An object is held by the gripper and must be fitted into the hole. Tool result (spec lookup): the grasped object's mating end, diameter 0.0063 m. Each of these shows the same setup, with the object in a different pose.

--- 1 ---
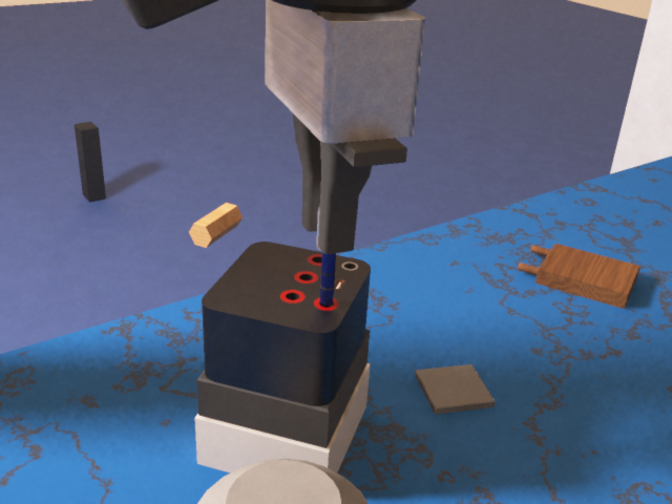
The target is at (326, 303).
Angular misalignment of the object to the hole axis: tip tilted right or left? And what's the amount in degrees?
0.0°
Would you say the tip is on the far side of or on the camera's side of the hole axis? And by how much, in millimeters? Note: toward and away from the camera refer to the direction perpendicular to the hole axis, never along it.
0.0 mm
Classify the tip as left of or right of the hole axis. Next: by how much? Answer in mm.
0.0 mm
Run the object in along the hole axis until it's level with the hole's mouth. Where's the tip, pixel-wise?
(326, 303)
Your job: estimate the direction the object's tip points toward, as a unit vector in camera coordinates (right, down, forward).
[-0.05, 0.87, 0.49]

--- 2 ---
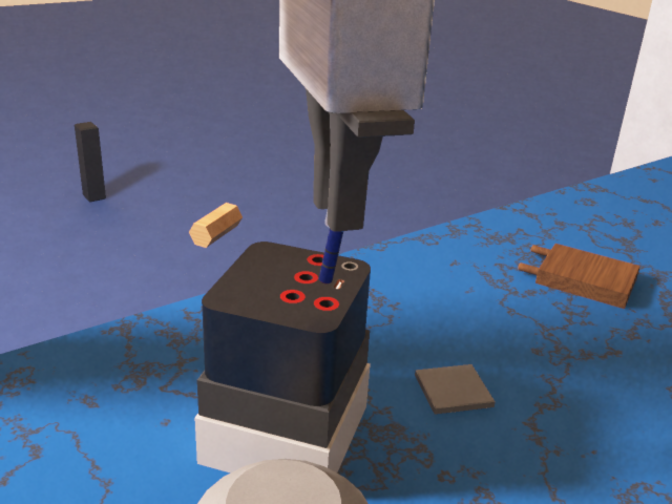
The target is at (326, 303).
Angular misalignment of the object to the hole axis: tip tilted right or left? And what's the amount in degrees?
Left, 8.1°
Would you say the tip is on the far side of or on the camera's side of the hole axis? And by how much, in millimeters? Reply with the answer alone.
Camera's side, 0.4 mm
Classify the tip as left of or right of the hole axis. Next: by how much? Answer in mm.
Left, 1.1 mm
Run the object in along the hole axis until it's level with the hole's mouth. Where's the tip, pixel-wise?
(324, 304)
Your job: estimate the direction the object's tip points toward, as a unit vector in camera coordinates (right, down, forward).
[-0.19, 0.84, 0.51]

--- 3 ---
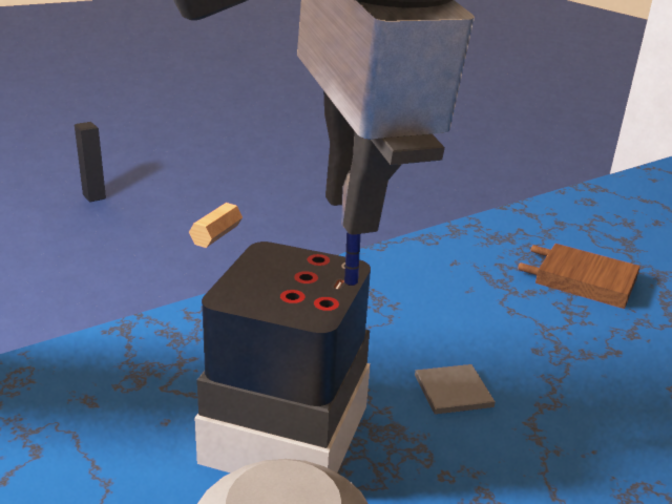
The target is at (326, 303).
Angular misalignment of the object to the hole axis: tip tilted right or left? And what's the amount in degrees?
Right, 0.8°
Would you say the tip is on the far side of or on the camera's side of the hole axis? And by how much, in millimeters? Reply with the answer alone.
Far side, 4.1 mm
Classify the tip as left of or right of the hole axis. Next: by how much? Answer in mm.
Right, 10.8 mm
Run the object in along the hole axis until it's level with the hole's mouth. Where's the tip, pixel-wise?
(349, 300)
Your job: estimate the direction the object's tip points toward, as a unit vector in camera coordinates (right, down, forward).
[-0.04, 0.88, 0.46]

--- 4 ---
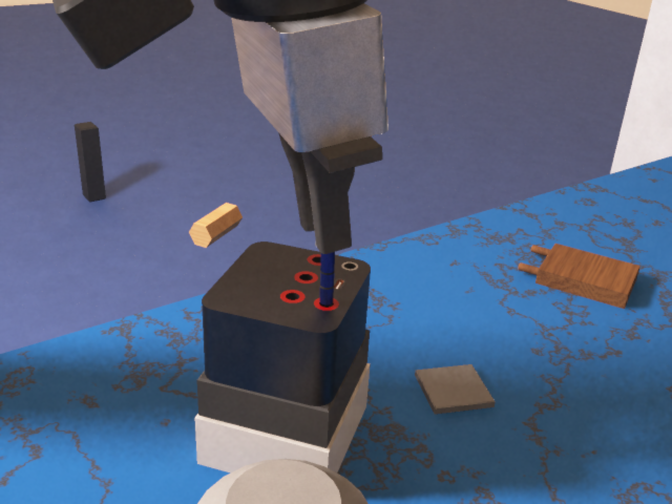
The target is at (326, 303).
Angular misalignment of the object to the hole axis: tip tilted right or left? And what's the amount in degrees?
Right, 1.0°
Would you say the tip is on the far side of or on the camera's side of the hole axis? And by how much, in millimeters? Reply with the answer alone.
0.0 mm
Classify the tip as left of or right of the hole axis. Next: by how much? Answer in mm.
Left, 0.1 mm
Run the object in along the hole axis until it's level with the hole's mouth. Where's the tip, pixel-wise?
(326, 303)
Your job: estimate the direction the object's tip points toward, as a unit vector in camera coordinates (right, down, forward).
[-0.04, 0.89, 0.46]

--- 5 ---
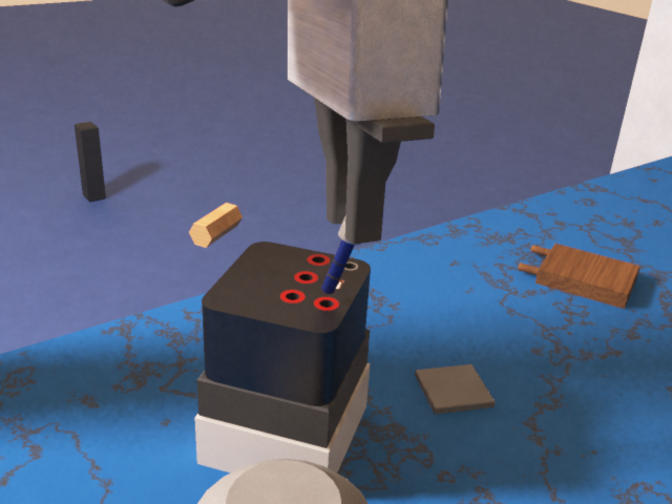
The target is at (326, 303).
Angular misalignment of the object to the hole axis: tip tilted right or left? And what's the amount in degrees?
Left, 17.5°
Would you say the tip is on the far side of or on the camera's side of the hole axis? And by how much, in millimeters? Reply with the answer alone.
Far side, 1.9 mm
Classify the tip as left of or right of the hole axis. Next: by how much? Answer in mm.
0.0 mm
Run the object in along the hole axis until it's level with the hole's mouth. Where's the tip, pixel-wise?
(326, 301)
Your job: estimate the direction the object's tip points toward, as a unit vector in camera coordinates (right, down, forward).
[-0.35, 0.81, 0.47]

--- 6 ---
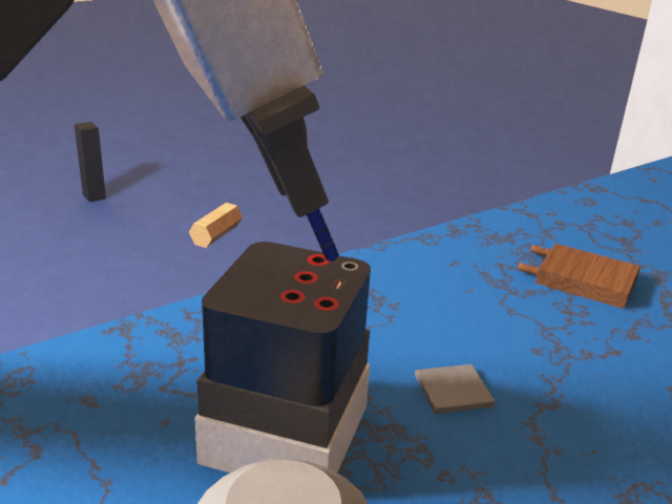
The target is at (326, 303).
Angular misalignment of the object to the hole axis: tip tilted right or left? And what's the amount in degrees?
Right, 21.5°
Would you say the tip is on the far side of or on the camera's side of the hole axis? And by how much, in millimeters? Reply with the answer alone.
Camera's side, 3.9 mm
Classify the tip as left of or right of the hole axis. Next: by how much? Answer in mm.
Right, 1.8 mm
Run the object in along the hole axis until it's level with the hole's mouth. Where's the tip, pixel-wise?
(330, 308)
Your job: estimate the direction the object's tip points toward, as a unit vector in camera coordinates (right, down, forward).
[0.32, 0.75, 0.58]

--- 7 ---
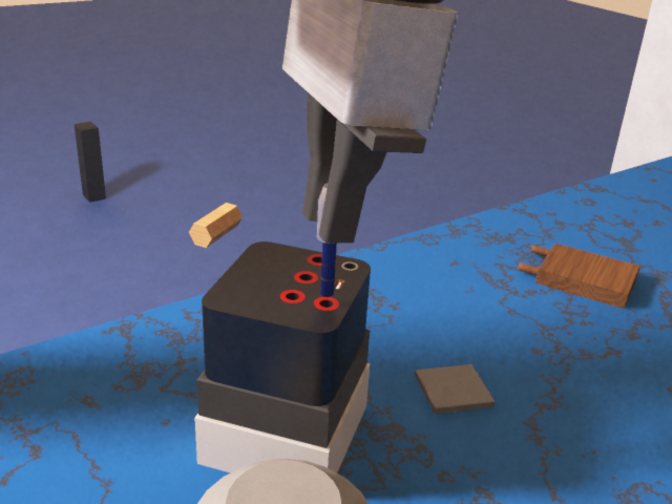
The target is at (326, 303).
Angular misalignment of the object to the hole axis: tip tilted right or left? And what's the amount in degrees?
Right, 0.1°
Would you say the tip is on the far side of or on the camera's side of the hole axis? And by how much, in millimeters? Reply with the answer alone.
0.0 mm
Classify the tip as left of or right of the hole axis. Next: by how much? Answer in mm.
0.0 mm
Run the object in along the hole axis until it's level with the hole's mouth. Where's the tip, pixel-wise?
(326, 303)
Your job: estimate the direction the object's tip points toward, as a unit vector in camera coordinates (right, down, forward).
[-0.05, 0.87, 0.50]

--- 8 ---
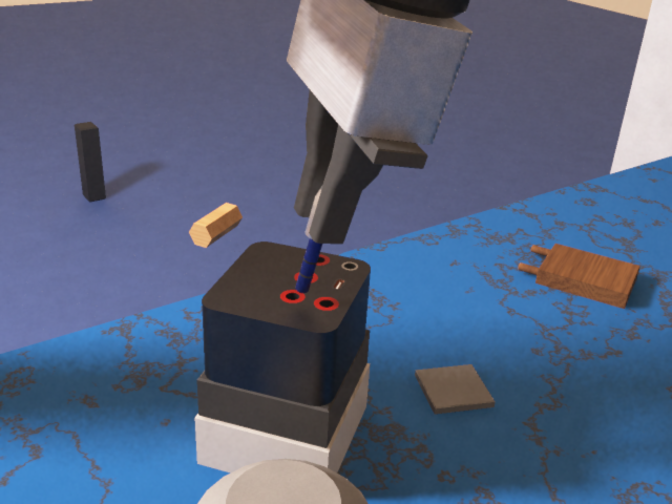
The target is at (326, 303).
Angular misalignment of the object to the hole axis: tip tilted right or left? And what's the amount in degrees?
Left, 12.3°
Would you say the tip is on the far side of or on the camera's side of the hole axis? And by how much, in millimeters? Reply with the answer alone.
Far side, 0.2 mm
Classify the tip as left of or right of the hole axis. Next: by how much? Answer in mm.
Left, 11.8 mm
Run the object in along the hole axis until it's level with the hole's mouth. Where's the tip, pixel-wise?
(301, 302)
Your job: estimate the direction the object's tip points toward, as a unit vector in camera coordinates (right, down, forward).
[-0.27, 0.83, 0.49]
